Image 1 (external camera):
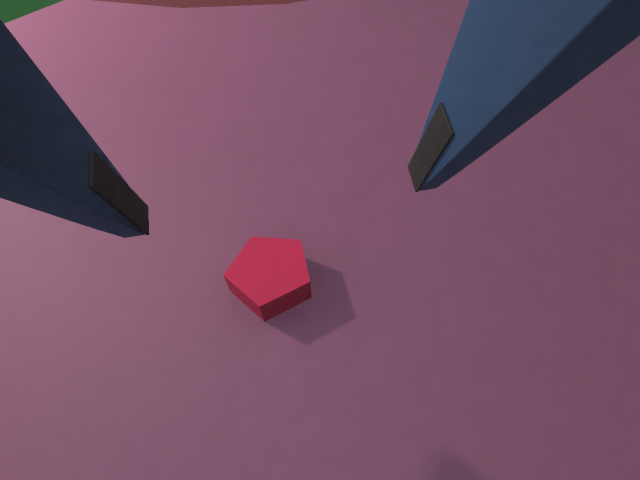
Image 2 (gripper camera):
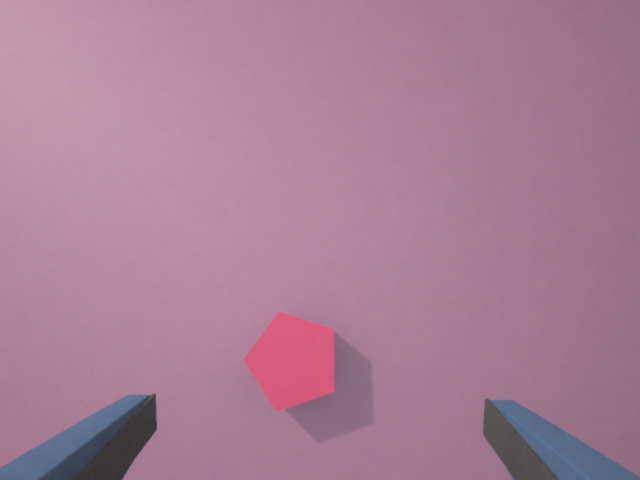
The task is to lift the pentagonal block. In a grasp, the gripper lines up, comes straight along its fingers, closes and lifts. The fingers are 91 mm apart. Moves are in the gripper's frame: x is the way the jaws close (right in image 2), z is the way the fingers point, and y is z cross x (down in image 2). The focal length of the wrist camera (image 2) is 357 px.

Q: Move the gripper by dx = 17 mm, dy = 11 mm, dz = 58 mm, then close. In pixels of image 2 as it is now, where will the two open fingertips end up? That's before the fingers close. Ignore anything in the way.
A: [255, 361] and [461, 364]

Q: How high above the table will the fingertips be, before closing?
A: 9 mm

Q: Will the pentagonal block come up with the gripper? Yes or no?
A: No

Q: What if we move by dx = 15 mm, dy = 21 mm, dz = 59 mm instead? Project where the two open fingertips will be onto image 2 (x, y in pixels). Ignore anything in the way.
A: [252, 383] and [455, 386]

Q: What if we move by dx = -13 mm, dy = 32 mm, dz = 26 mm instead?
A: [156, 455] and [411, 459]

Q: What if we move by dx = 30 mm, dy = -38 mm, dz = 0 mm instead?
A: [265, 278] and [604, 282]
